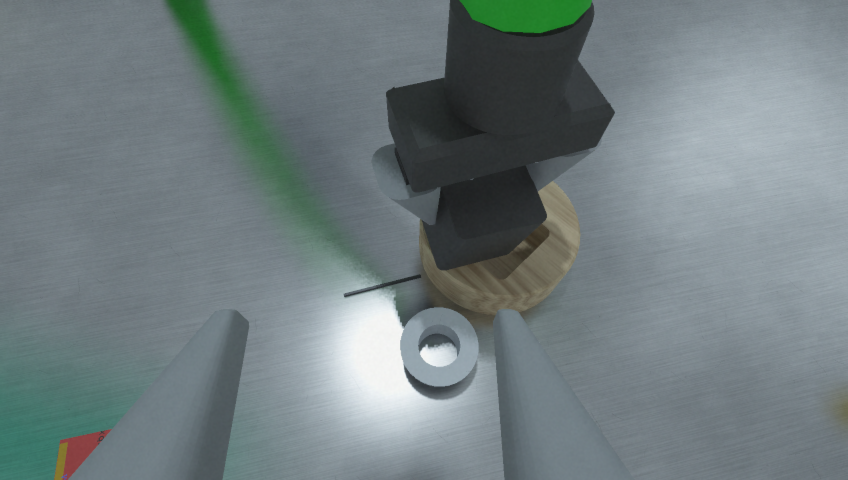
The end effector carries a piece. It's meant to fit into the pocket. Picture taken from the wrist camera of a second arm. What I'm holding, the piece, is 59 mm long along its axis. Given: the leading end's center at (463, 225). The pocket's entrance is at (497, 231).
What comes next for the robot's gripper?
Swing the piece's rear end 9.6° left and 4.7° away from the camera, pivoting on its leading end. Roll it 26.4° counterclockwise, as seen from its rear end. Move the piece 23.8 mm right and 9.7 mm away from the camera. Then push it straight in.
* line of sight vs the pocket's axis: 30.8°
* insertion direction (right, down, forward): [-0.02, 0.46, 0.89]
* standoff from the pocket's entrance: 11.4 mm
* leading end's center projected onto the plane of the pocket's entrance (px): (461, 233)
